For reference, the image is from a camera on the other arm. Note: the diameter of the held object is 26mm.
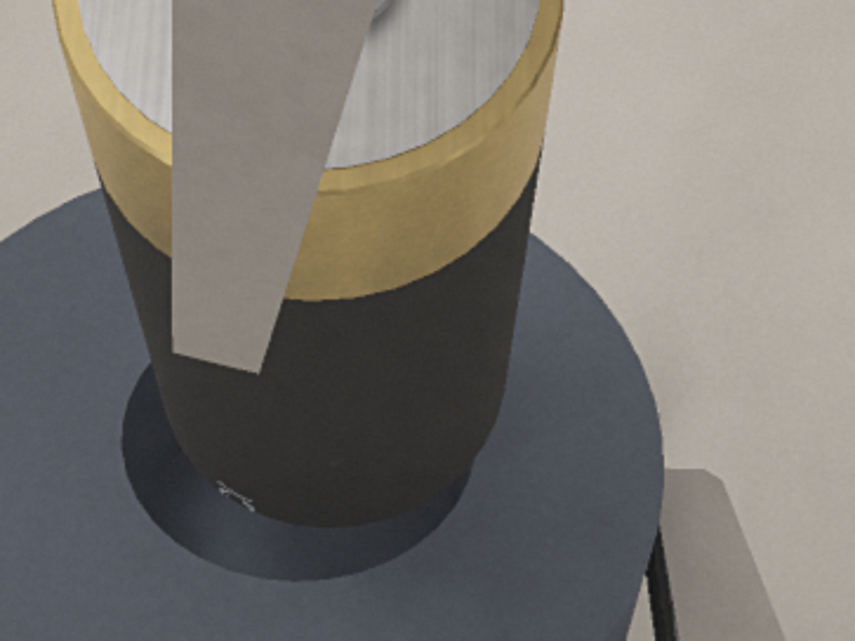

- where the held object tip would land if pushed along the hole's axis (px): (332, 418)
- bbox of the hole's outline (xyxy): [121, 297, 475, 580]
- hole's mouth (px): (301, 429)
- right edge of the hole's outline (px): (476, 433)
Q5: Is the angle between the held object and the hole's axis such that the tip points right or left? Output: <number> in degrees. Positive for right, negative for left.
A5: +3
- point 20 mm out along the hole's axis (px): (305, 256)
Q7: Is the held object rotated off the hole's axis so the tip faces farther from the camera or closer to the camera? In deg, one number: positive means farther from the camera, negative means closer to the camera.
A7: +15
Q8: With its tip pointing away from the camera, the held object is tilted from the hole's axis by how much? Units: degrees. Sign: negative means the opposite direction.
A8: +15
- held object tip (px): (335, 364)
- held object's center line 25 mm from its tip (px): (325, 206)
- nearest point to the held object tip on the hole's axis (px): (302, 375)
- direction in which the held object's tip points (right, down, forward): [-0.07, 0.47, 0.88]
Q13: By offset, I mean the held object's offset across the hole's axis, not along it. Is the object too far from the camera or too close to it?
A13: Too far from the camera, by 1.1 mm.
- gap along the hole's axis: 6.7 mm
